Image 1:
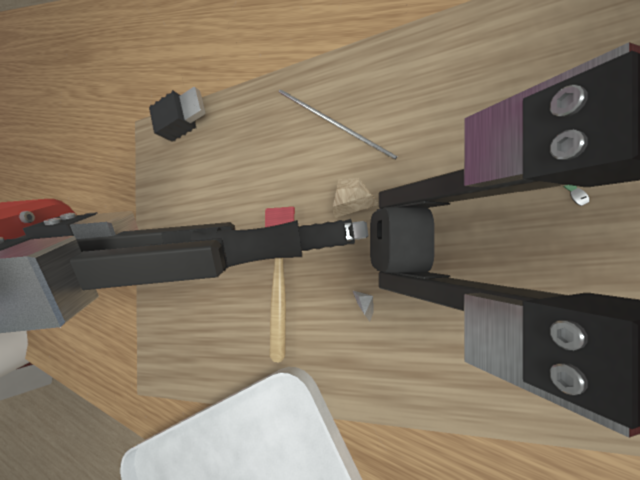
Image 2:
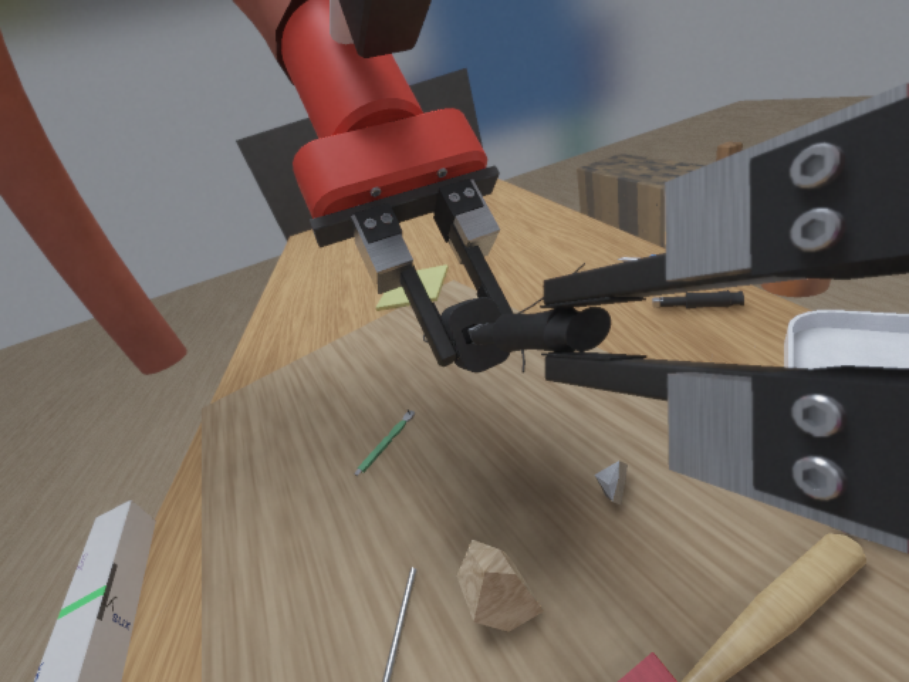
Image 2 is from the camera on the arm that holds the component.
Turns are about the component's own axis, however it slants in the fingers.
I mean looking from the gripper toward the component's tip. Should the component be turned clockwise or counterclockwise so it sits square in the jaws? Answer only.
Clockwise

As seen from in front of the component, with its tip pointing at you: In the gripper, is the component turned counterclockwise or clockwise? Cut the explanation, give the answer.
Clockwise

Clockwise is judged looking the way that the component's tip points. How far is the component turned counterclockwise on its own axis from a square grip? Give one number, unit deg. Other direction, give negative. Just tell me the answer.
+23
